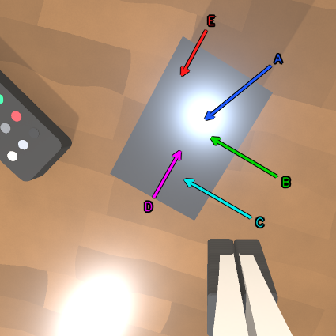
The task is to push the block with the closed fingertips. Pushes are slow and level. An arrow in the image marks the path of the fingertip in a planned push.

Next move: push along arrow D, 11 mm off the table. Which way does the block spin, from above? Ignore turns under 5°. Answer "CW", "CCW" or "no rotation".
no rotation
